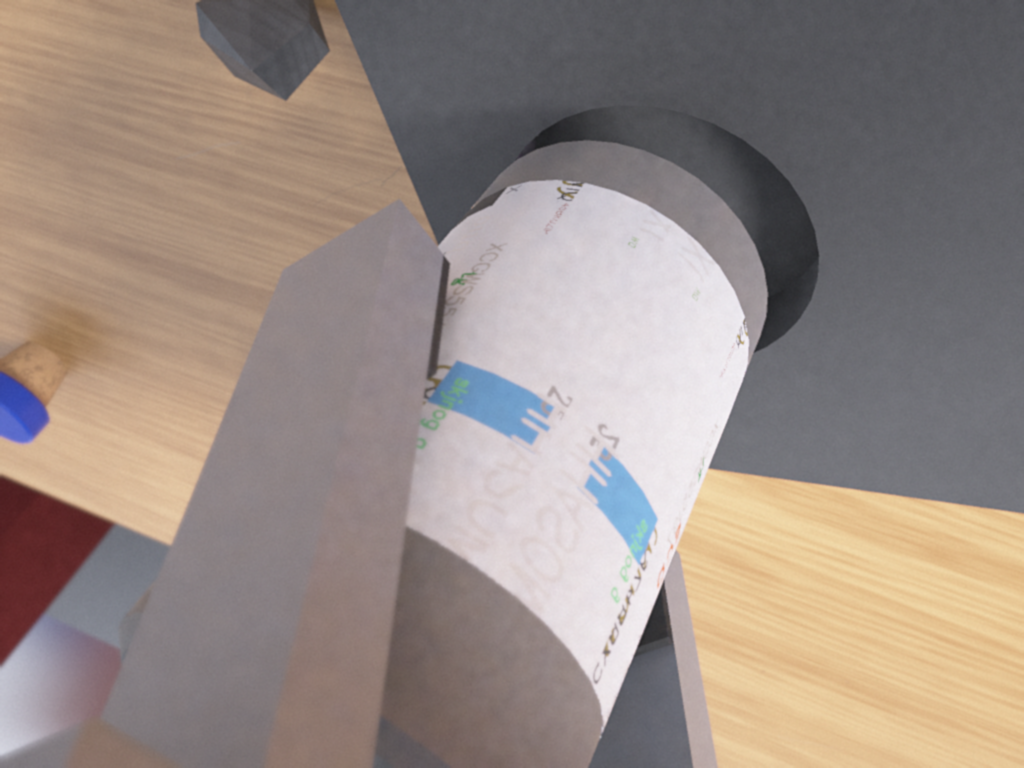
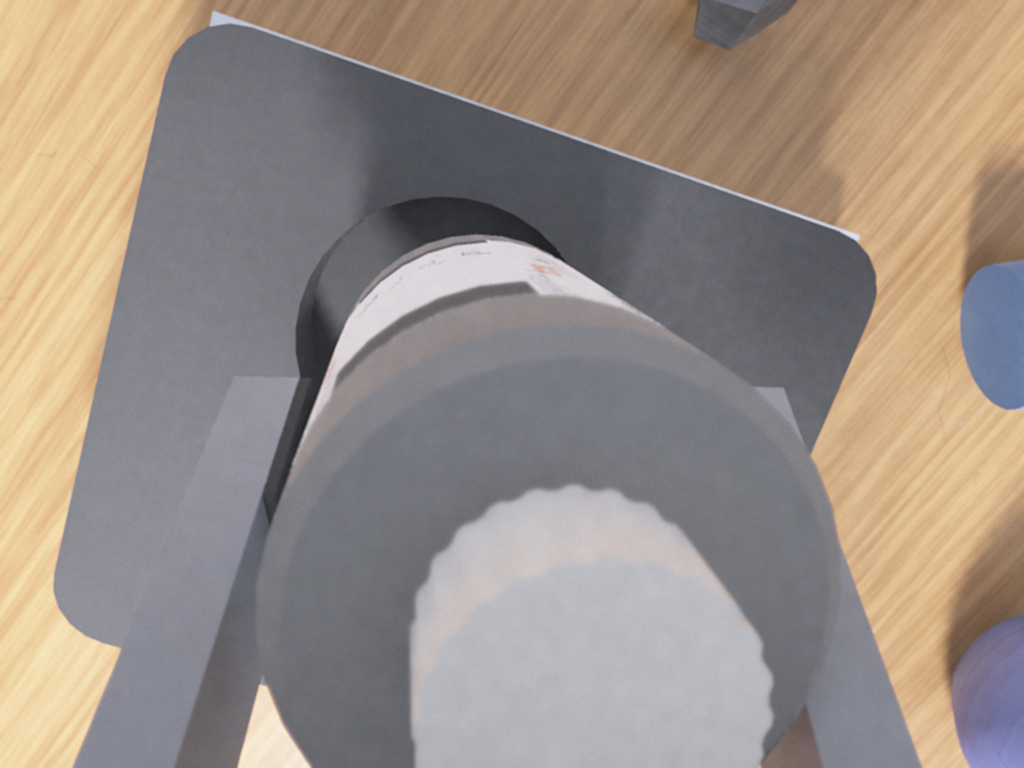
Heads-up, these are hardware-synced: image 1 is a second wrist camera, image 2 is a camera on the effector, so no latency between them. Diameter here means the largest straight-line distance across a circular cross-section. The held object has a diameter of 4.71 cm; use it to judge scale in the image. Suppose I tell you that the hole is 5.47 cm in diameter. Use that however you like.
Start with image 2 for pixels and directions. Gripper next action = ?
Tilt the held object's tail end 5° left, pivoting on its leading end. Move the held object 6.0 mm left. Then guide it straight in.
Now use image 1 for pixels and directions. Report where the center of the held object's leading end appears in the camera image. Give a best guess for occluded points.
(617, 273)
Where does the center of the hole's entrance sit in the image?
(650, 251)
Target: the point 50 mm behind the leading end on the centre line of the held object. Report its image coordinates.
(471, 515)
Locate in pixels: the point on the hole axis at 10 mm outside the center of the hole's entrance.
(632, 290)
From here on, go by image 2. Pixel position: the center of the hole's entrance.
(444, 347)
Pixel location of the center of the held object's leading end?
(477, 373)
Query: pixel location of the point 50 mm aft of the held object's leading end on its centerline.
(511, 475)
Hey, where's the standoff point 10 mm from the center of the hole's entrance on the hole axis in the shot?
(442, 359)
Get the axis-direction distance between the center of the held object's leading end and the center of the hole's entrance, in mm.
13.2 mm
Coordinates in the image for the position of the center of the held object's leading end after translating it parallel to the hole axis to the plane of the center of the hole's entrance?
(477, 356)
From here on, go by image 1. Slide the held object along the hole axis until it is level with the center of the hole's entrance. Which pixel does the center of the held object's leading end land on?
(642, 220)
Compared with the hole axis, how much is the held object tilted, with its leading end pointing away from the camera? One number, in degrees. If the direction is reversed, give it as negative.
3
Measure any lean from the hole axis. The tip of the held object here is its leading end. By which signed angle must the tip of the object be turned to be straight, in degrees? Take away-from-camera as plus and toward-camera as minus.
-3°
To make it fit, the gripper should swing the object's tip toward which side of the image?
Left
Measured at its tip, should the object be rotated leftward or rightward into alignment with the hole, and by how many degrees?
Leftward, 4°
